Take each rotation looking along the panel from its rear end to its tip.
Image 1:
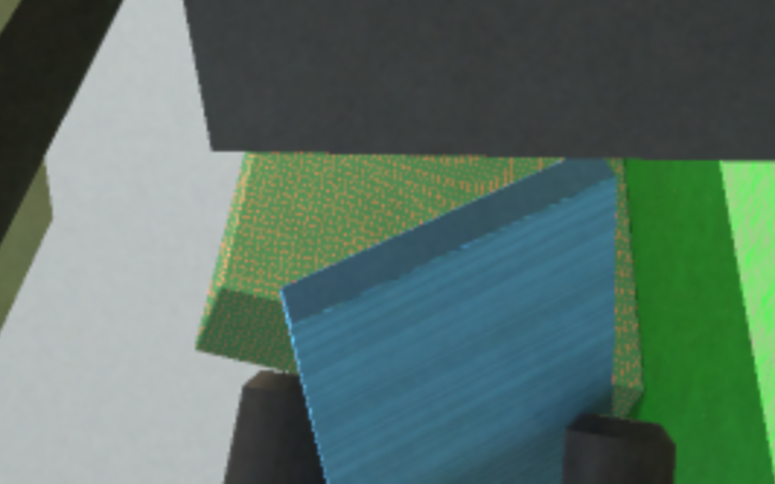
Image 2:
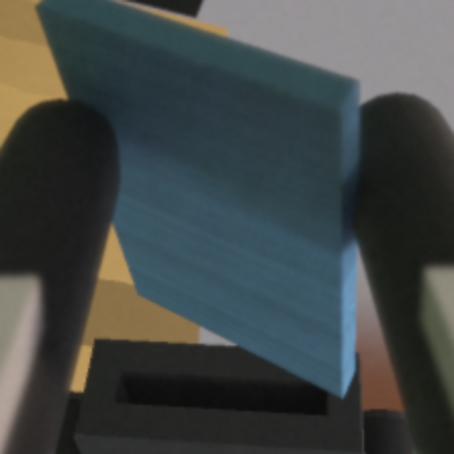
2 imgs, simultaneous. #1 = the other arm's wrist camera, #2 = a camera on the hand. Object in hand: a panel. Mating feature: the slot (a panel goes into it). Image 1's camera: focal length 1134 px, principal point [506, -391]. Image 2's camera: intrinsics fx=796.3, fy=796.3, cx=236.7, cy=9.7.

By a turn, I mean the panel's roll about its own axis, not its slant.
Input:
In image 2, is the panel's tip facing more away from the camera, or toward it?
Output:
away

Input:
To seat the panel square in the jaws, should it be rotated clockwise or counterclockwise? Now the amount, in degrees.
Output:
30° counterclockwise

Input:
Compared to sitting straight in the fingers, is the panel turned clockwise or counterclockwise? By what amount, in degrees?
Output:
30° clockwise
